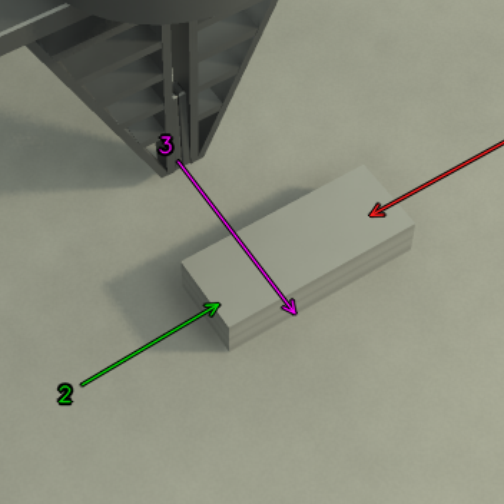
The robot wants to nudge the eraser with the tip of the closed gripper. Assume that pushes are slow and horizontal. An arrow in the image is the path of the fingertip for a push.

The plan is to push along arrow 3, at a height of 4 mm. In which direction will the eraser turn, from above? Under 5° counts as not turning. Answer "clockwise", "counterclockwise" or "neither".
counterclockwise
